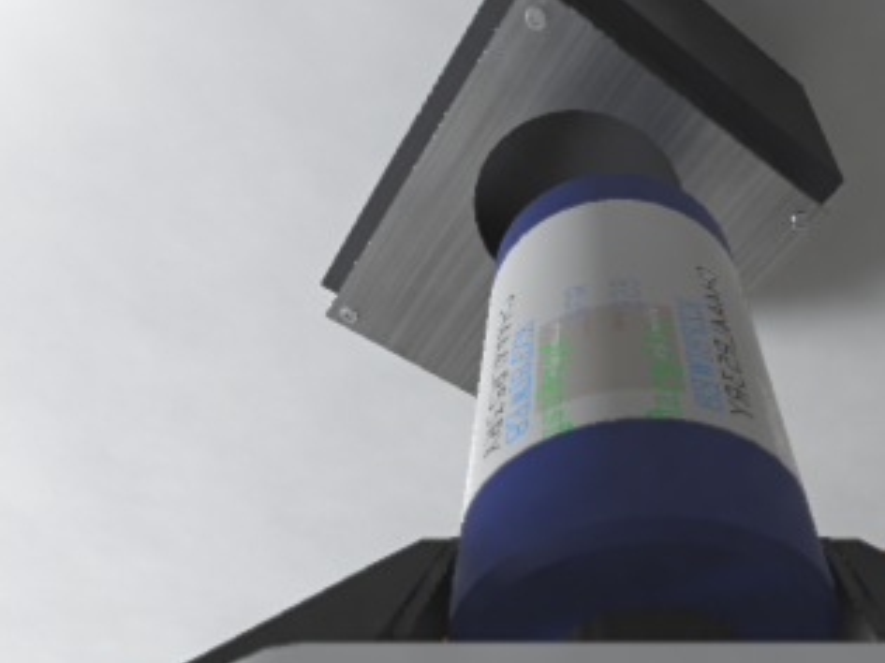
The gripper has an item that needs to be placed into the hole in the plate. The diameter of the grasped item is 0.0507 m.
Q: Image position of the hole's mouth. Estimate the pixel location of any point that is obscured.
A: [580, 216]
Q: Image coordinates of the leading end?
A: [614, 281]
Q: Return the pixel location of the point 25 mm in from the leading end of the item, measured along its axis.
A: [620, 348]
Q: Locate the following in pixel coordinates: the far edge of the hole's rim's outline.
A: [573, 305]
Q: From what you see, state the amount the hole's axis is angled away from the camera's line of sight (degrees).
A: 26.7°
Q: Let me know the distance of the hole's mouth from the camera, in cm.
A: 21.8 cm
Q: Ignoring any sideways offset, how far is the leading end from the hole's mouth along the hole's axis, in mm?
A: 41 mm
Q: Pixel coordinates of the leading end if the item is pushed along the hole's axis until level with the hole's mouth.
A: [618, 196]
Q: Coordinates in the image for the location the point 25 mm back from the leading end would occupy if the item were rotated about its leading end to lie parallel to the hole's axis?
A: [611, 349]
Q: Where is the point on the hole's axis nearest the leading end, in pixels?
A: [569, 302]
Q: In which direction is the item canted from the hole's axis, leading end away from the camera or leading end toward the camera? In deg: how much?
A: Away, 0.6°
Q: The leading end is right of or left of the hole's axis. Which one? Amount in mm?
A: Right, 9 mm
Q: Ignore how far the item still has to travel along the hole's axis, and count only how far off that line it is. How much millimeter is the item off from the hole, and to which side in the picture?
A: 9 mm to the right
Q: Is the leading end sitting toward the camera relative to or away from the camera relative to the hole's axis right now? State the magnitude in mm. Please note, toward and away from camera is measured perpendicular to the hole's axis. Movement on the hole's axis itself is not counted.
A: Toward, 6 mm
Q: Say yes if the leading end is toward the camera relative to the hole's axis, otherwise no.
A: Yes
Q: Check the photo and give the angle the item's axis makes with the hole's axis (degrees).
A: 3.9°
